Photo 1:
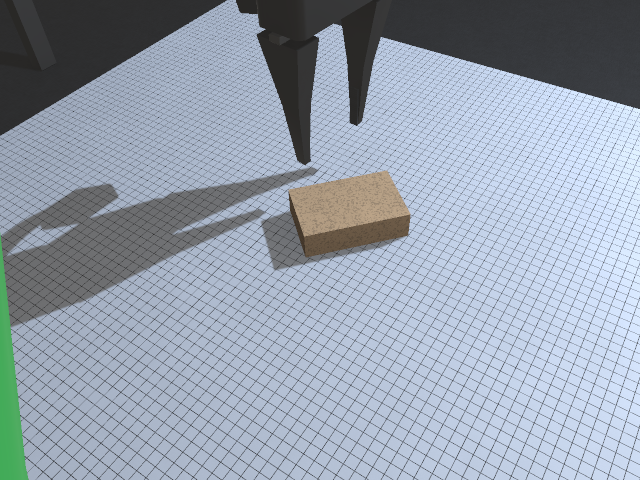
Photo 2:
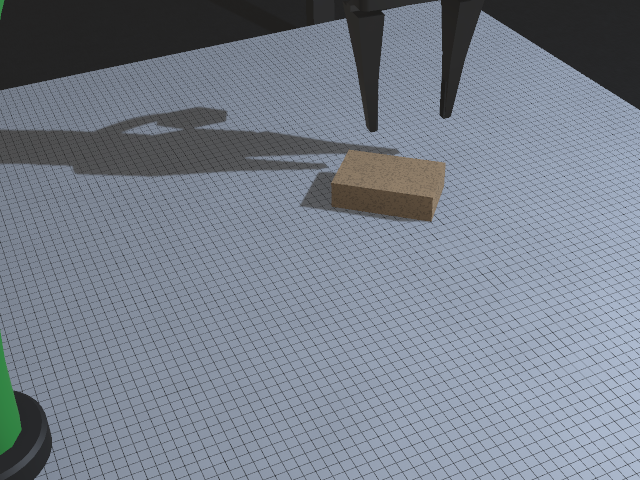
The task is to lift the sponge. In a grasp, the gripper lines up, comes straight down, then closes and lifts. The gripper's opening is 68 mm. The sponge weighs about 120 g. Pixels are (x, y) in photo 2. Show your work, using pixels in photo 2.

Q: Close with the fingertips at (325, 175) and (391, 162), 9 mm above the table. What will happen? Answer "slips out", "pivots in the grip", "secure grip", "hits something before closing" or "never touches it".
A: Way in: clear.
The fingers overlap it by 18 mm from their tips.
They meet a corner or a slope.
That's too steep for friction to hold.
Answer: slips out
